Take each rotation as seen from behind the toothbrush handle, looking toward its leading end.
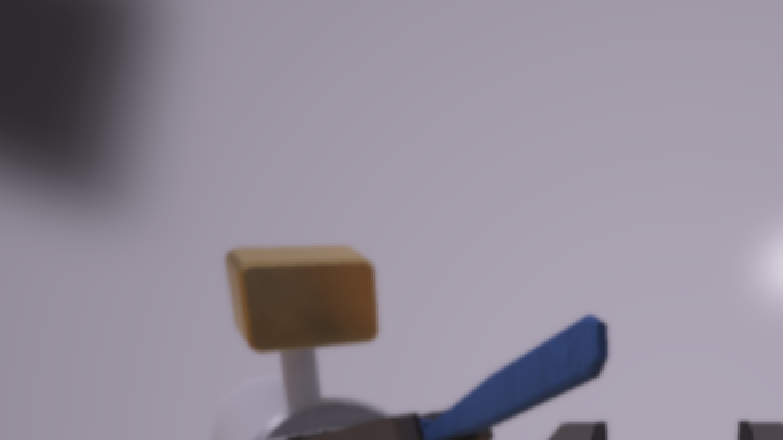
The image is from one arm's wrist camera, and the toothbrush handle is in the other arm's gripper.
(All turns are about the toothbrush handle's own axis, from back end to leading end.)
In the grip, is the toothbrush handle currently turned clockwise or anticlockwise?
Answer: anticlockwise
